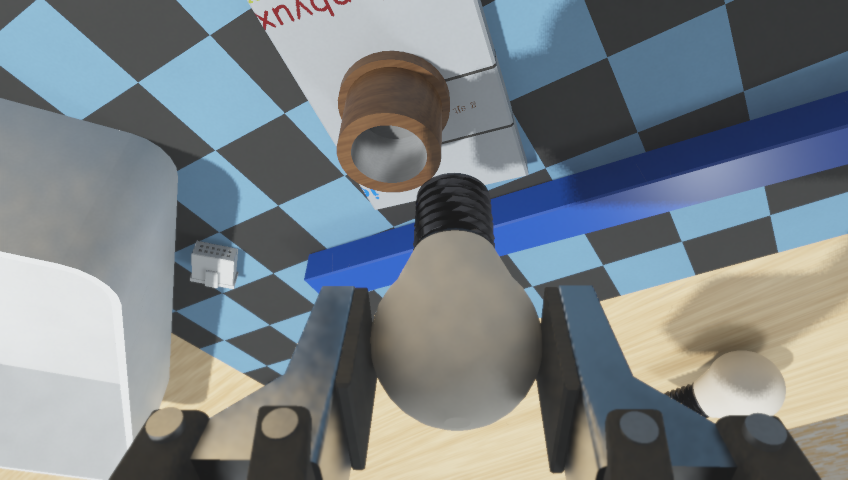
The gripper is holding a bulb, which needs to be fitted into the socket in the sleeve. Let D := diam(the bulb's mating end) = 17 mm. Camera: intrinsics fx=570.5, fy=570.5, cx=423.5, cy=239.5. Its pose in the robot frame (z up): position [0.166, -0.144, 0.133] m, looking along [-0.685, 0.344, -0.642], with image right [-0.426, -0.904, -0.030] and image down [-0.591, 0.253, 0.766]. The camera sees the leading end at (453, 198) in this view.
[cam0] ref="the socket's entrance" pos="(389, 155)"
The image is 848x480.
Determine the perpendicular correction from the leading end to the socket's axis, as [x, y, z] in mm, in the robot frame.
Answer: [6.1, 14.0, 0.0]
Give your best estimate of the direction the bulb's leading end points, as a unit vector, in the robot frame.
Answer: [0.00, 0.01, -1.00]
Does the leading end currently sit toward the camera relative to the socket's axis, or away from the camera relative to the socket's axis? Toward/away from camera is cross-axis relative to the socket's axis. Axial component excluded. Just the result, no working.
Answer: Toward
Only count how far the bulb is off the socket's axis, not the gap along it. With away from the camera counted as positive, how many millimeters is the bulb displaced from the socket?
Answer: -1 mm
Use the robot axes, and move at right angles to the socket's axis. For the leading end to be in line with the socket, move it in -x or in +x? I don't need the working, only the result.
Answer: +x
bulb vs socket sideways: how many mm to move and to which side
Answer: 15 mm, left
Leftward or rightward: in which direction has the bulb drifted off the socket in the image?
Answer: Rightward
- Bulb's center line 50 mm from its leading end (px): (457, 414)
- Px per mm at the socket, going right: 4.2
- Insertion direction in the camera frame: [0.03, -0.77, 0.64]
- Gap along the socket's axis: 14 mm
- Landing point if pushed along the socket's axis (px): (452, 155)
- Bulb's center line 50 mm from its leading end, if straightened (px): (453, 415)
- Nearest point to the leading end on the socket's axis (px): (384, 198)
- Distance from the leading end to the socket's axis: 15 mm
